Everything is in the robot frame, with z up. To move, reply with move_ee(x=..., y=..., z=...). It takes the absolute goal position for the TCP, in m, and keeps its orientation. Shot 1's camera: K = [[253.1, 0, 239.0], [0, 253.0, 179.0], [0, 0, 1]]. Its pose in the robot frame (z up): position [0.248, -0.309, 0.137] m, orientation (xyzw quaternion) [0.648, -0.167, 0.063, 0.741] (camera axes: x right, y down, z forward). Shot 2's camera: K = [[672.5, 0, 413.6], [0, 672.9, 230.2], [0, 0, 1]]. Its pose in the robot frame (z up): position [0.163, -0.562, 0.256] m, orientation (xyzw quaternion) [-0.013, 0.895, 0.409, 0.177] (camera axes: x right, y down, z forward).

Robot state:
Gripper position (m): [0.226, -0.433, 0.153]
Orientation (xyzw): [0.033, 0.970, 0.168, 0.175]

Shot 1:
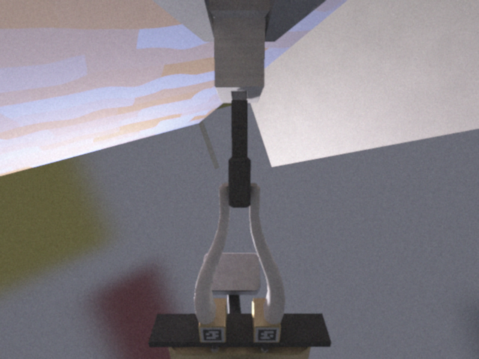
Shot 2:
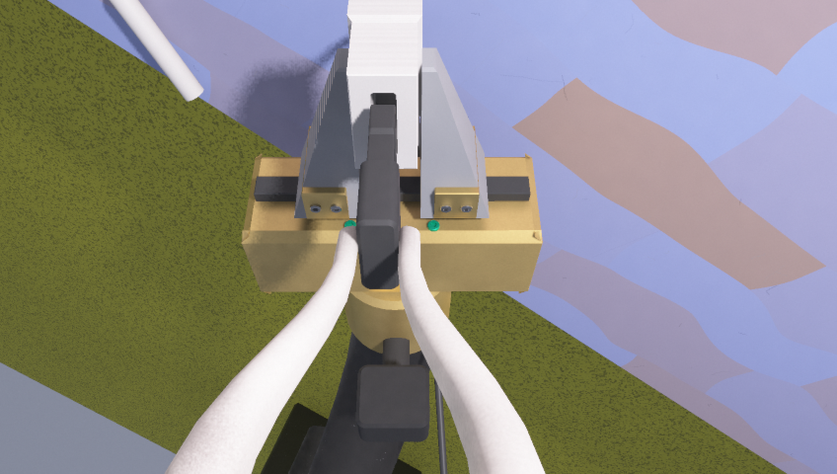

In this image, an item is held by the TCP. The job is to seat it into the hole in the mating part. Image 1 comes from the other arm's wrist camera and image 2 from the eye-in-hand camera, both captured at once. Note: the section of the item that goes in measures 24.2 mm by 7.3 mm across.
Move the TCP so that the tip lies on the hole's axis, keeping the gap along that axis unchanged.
move_ee(x=0.226, y=-0.433, z=0.153)
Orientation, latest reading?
[0.033, 0.970, 0.168, 0.175]
